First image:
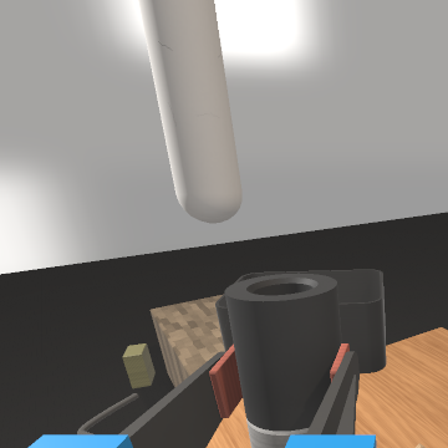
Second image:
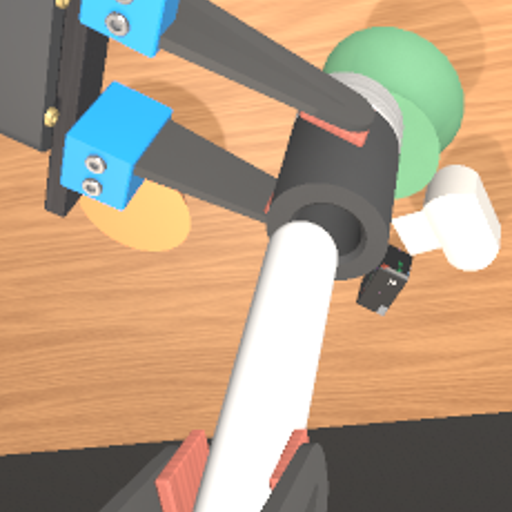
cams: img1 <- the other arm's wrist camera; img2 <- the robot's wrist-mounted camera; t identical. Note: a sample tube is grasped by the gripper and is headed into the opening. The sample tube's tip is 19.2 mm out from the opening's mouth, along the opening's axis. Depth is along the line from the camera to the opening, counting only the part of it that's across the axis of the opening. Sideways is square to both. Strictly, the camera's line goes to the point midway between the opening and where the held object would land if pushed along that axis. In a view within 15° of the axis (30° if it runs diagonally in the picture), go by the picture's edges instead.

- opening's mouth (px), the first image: (283, 285)
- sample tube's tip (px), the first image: (215, 222)
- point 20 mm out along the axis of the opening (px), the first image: (274, 216)
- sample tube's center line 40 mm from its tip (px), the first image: (185, 48)
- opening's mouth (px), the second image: (327, 234)
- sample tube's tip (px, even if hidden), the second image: (307, 234)
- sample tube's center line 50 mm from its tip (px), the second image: (267, 403)
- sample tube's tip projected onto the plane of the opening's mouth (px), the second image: (319, 184)
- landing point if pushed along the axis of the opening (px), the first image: (226, 292)
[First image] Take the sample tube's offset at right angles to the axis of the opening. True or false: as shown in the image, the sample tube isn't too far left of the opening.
False
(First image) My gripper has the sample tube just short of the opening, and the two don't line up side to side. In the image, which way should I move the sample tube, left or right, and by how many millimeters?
Right, 15.2 mm
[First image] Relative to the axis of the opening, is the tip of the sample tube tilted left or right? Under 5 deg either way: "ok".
ok
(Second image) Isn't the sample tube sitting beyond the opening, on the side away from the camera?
No
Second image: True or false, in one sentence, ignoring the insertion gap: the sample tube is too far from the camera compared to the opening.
False, it is not too far from the camera.
